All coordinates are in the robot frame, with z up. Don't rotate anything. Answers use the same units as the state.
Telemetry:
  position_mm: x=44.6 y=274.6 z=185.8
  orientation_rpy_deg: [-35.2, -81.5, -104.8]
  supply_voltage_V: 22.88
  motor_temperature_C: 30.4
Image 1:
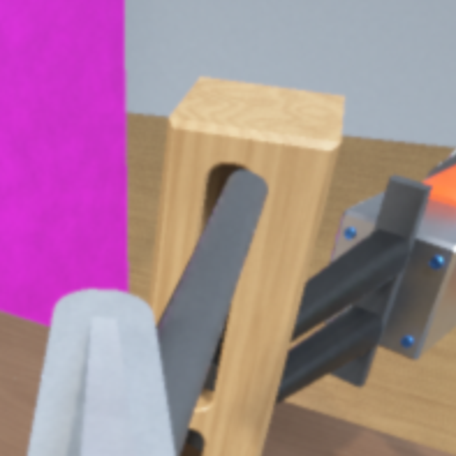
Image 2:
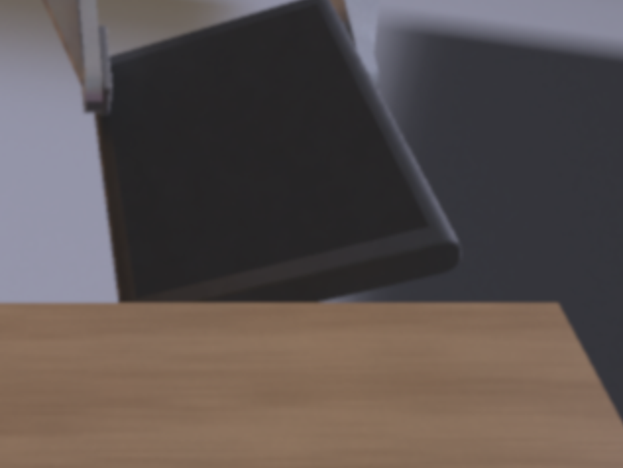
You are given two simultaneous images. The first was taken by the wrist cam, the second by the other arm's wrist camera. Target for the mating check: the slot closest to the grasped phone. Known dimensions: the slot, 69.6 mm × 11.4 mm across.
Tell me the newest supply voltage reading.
22.88 V
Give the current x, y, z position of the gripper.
x=44.6 y=274.6 z=185.8
